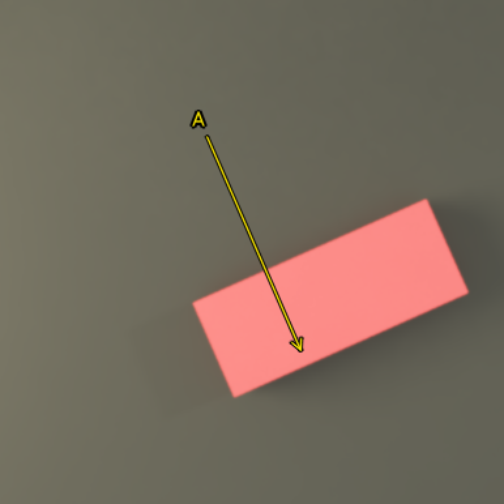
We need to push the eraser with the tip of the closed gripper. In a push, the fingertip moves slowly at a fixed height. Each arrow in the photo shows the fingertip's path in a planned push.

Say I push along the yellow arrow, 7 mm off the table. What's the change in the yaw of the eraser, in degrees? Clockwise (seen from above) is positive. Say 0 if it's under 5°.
-42
